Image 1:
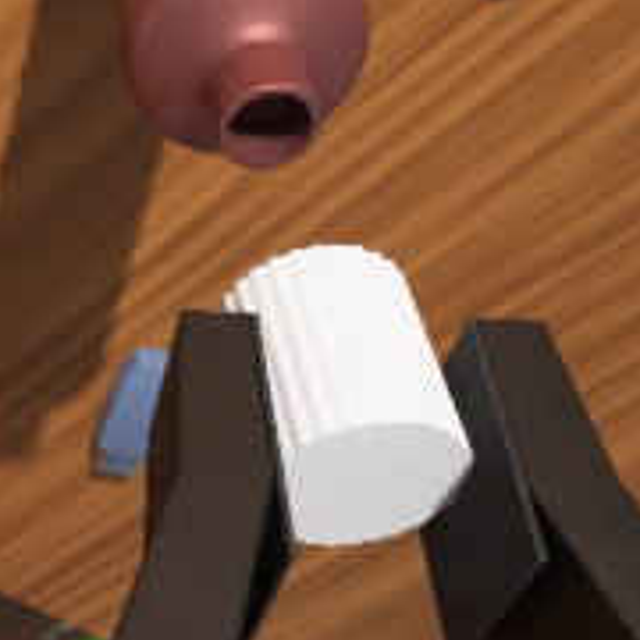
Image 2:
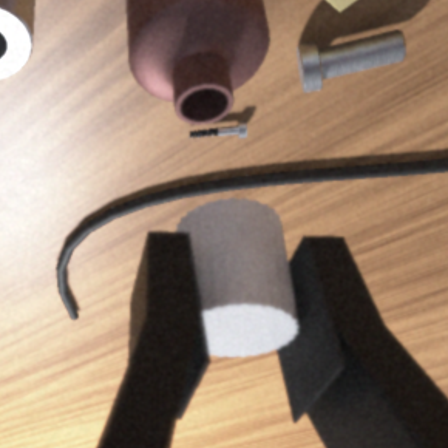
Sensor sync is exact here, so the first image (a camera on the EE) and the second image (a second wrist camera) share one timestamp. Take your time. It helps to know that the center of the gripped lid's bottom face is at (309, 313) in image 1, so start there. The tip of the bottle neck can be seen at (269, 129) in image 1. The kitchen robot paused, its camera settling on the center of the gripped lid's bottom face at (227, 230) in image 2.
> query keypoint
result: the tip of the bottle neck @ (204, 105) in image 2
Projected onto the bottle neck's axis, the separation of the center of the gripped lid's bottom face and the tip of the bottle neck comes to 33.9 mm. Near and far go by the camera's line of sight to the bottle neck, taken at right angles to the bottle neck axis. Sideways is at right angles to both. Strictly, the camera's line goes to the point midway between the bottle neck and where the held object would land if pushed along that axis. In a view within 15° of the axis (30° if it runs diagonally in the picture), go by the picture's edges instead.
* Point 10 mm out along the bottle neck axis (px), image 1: (284, 178)
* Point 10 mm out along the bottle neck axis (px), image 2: (208, 139)
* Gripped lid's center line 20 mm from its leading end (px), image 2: (236, 317)
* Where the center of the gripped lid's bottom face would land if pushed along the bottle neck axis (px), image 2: (211, 105)
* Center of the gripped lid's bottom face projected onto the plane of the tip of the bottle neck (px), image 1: (256, 129)
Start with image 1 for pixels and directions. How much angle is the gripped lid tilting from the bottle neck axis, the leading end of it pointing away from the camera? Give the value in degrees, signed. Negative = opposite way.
-3
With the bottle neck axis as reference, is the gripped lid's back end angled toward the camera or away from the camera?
Away
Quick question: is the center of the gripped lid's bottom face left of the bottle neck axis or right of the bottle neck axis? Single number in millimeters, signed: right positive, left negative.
-1.5
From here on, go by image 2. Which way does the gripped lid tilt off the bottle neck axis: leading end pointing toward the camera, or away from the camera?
Away
